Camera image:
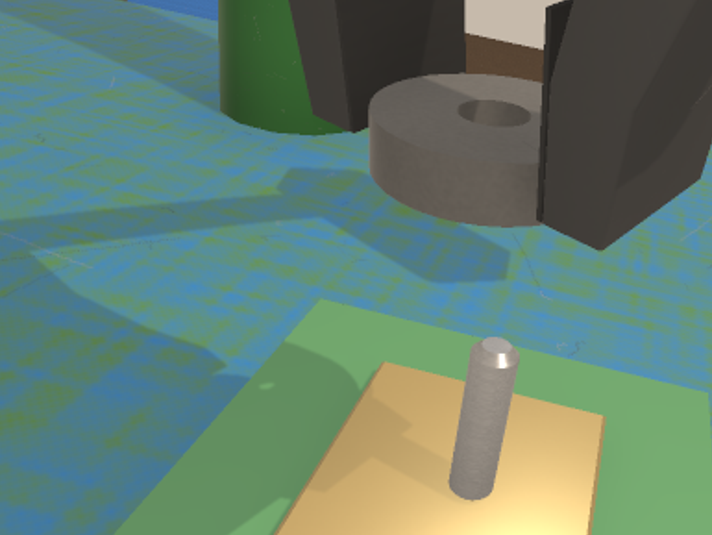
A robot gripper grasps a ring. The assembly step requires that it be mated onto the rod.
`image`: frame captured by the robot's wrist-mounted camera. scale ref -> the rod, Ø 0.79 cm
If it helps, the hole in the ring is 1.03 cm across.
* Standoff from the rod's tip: 26.8 mm
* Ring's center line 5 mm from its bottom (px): (492, 139)
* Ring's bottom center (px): (489, 171)
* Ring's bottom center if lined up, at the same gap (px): (526, 186)
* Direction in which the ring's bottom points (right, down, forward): [-0.11, 0.84, 0.53]
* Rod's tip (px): (496, 345)

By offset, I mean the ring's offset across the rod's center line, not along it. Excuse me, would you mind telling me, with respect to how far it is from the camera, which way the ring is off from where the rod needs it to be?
Too far from the camera

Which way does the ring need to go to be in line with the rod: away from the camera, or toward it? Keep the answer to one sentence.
It needs to go toward the camera.

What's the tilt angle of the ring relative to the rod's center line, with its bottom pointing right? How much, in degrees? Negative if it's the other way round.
4

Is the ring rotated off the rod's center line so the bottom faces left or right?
Right
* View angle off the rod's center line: 57°
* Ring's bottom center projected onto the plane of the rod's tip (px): (463, 329)

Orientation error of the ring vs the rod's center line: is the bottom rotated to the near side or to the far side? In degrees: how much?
4° to the far side
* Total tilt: 5°
